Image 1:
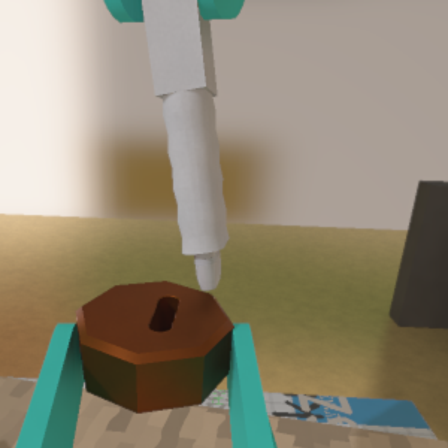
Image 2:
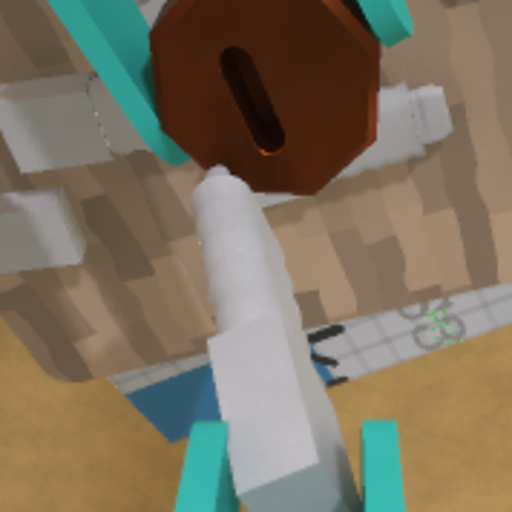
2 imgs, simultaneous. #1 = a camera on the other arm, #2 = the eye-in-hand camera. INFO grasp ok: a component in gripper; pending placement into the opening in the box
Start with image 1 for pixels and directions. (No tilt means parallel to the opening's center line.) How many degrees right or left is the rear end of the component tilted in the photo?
9.8° left.

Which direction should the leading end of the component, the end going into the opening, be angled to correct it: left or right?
left

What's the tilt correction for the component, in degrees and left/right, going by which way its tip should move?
9.8° left

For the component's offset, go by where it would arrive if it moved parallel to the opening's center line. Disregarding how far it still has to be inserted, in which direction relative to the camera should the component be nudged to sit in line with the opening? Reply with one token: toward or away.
toward

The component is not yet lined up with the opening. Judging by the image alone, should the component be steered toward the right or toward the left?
Toward the left

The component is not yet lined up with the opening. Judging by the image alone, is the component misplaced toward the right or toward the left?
Toward the right

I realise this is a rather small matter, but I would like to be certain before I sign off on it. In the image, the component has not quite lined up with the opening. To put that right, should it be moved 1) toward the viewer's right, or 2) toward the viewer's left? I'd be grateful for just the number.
2

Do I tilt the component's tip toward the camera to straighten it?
No.

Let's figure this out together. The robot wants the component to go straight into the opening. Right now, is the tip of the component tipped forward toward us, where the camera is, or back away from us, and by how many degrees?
Forward toward us, 13.0 degrees.

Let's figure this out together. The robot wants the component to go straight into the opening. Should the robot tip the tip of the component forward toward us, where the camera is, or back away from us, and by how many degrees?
Back away from us, 13.0 degrees.
